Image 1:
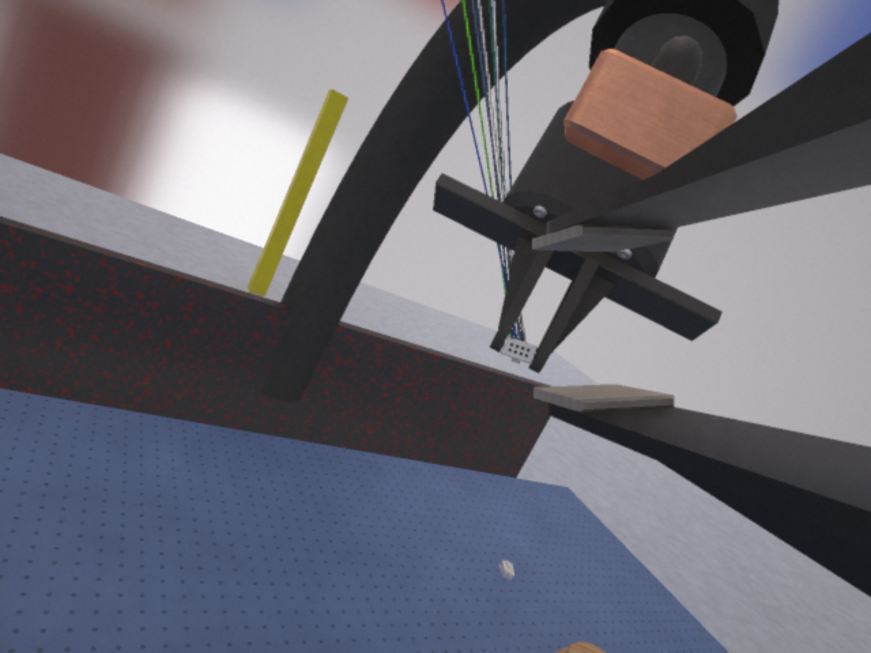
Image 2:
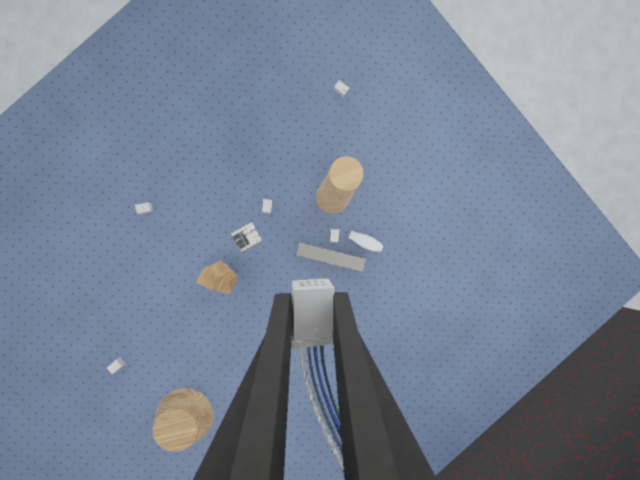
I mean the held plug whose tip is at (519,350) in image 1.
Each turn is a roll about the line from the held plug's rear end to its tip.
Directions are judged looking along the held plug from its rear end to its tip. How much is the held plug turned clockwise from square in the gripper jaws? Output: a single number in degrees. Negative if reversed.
9
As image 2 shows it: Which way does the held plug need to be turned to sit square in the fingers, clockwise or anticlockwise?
Clockwise
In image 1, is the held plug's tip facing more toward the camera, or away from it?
Toward
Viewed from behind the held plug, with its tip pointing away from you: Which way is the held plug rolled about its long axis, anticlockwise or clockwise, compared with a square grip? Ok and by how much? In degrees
9 deg clockwise
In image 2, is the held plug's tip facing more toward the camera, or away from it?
Toward
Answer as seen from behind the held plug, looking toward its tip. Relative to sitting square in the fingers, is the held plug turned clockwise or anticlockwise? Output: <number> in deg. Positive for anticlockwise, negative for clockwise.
-9
